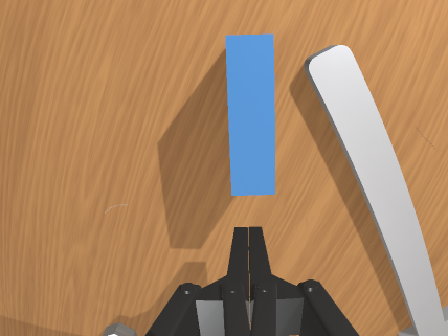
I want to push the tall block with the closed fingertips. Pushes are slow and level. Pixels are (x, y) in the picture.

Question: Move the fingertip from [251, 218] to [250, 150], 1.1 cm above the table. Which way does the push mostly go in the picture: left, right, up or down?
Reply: up

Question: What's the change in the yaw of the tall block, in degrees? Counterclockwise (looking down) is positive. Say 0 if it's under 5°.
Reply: 0
